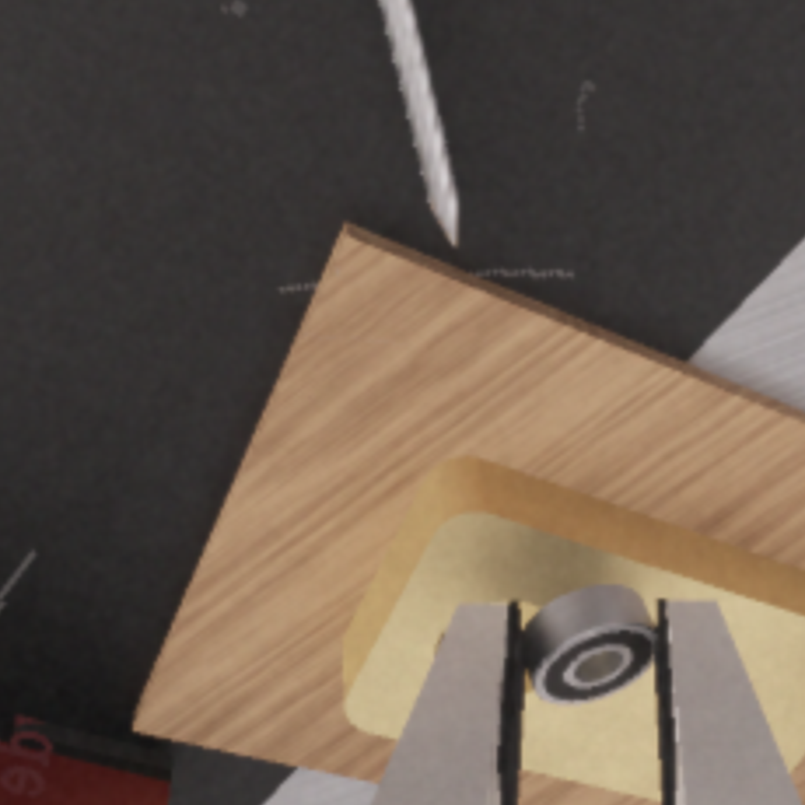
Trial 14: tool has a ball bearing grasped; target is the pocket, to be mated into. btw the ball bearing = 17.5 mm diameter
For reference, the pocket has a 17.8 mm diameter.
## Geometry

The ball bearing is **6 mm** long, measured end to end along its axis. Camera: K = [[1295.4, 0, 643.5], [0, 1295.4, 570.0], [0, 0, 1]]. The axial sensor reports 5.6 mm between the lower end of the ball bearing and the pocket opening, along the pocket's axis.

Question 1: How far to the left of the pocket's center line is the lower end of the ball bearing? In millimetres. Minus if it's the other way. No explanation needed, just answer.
-11.1
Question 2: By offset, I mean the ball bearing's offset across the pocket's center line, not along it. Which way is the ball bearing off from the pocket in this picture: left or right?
right
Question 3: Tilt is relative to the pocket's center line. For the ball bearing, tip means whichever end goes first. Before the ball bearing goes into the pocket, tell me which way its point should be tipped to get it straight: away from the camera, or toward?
Away
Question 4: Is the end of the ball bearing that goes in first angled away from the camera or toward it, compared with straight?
toward
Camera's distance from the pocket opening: 17.7 cm
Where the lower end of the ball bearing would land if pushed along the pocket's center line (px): (575, 600)
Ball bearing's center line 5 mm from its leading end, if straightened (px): (588, 652)
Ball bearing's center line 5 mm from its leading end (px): (594, 657)
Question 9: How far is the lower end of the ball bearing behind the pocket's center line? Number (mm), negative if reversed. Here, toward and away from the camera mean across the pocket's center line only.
-6.3
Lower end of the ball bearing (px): (581, 627)
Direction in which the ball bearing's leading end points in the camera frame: [-0.36, -0.76, 0.54]
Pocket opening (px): (500, 652)
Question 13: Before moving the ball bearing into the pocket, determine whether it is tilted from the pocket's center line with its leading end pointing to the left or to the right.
Left
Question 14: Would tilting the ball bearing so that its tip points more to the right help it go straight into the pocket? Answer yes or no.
yes
